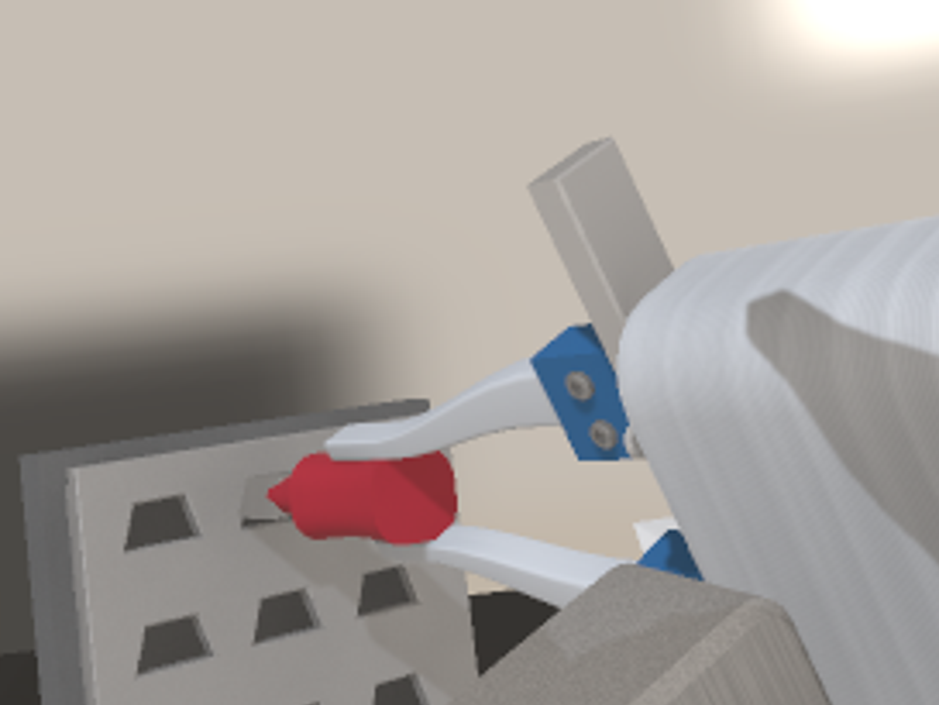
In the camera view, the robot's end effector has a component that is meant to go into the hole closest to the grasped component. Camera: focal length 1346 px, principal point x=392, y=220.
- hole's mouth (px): x=275, y=500
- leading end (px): x=269, y=493
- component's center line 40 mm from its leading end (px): x=385, y=495
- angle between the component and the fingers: 0°
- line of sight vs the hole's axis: 32°
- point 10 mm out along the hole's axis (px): x=301, y=501
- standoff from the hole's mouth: 1.9 mm
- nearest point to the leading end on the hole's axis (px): x=280, y=500
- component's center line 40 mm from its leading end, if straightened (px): x=385, y=495
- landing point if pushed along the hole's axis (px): x=264, y=492
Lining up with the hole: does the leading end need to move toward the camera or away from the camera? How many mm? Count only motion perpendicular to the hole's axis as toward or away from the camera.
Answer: away, 2.7 mm
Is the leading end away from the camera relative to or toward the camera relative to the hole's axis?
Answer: toward
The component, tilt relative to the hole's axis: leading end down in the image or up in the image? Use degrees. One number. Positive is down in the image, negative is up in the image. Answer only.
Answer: 0
